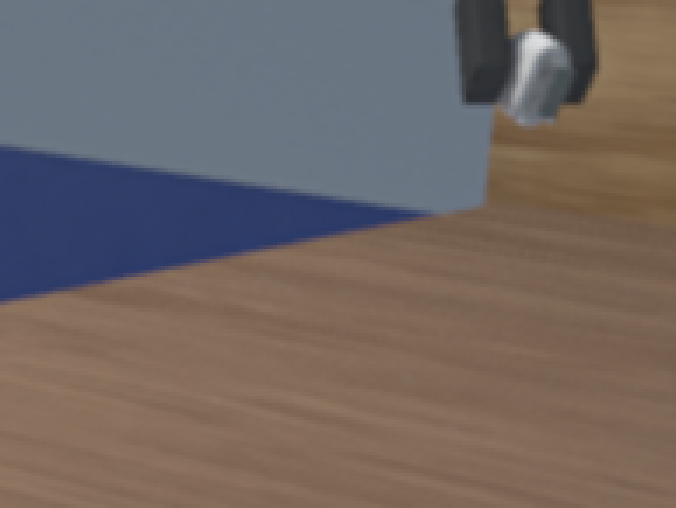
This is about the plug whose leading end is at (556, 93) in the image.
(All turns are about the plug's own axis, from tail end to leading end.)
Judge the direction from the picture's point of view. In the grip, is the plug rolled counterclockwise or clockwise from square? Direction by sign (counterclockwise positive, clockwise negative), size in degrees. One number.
-18
